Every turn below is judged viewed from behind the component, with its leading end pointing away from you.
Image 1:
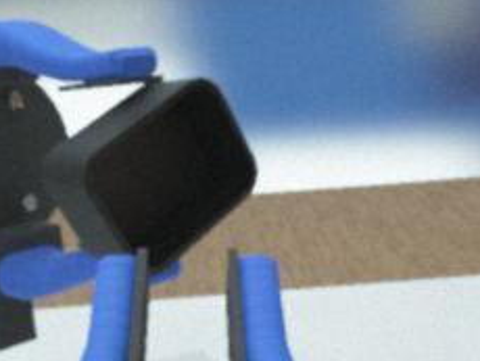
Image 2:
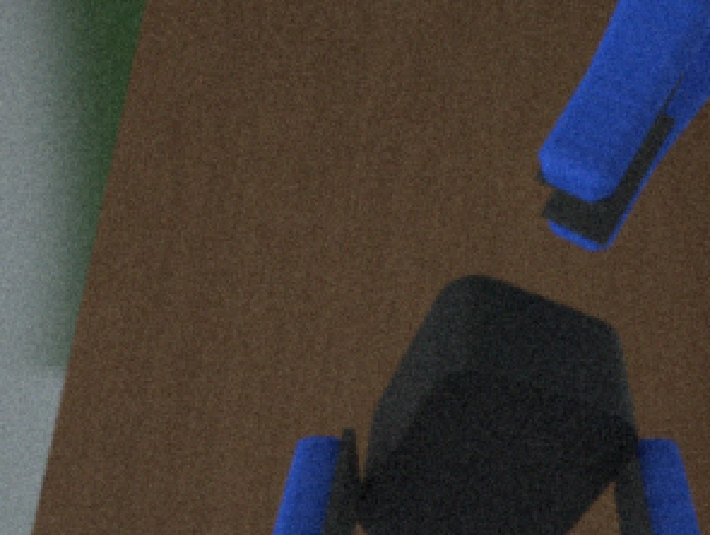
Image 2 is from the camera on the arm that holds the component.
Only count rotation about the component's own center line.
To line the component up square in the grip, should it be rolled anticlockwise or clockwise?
Anticlockwise

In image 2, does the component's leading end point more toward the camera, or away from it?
Away

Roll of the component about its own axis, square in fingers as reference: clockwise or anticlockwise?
Clockwise
